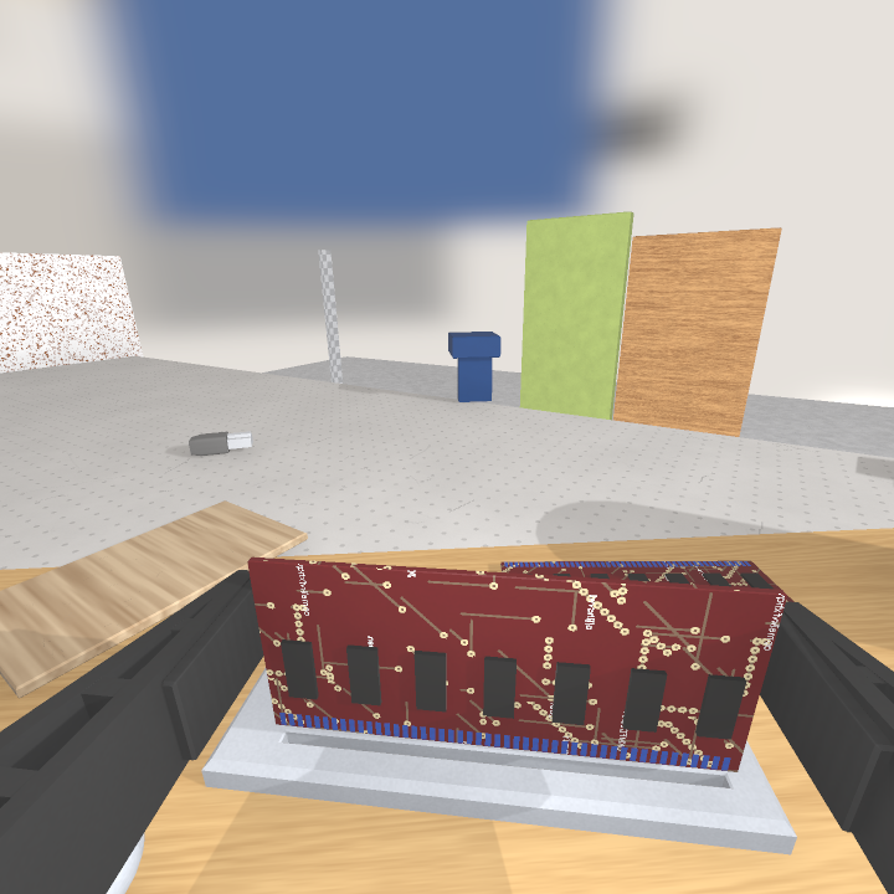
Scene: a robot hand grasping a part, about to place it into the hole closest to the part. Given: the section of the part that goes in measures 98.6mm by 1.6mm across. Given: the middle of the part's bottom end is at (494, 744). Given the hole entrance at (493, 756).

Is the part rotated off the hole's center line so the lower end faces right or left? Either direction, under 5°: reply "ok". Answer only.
ok
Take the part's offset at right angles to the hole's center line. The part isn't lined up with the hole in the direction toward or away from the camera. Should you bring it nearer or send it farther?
Farther
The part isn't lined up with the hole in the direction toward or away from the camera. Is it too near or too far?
Too near
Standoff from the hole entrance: 7 mm
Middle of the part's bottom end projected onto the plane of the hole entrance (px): (493, 766)
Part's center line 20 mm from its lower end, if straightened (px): (495, 672)
